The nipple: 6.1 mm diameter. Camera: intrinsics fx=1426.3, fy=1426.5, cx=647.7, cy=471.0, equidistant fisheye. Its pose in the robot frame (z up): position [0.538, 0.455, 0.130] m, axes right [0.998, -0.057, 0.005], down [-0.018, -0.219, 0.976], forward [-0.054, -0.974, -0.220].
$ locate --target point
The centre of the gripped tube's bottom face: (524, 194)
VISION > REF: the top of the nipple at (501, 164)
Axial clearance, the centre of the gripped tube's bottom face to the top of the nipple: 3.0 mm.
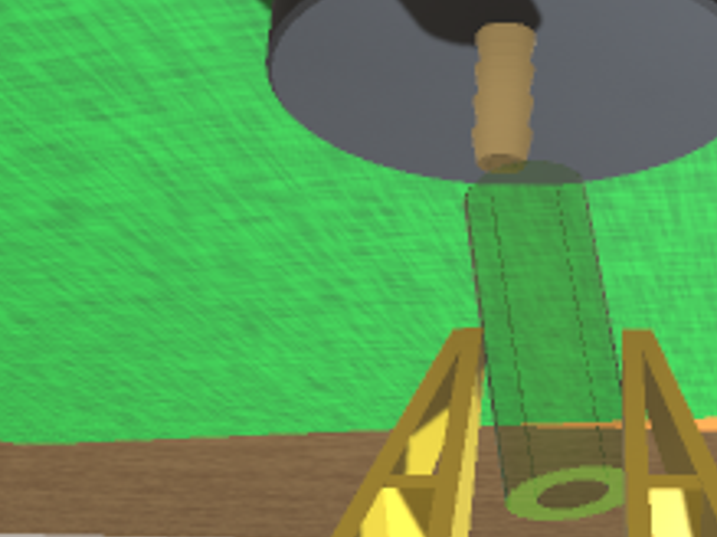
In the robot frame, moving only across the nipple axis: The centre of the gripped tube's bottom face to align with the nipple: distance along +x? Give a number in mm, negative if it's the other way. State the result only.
-2.2
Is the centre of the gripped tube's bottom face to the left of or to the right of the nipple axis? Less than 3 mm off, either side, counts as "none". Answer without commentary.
none
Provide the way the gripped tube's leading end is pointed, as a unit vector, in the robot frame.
[-0.18, -0.15, -0.97]
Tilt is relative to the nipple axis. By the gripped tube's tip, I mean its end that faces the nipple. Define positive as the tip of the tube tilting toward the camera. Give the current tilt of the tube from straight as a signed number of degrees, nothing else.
-10
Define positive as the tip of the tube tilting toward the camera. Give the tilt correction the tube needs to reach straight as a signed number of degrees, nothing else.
10
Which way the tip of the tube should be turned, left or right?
It should be turned to the right.
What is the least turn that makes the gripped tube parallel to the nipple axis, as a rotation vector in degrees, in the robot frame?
[9, -10, 0]
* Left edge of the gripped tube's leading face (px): (463, 200)
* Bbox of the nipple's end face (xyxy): [476, 154, 525, 174]
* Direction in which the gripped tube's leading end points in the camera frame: [-0.17, -0.91, 0.37]
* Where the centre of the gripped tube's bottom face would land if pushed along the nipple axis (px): (525, 166)
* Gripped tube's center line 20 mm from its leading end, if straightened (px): (519, 392)
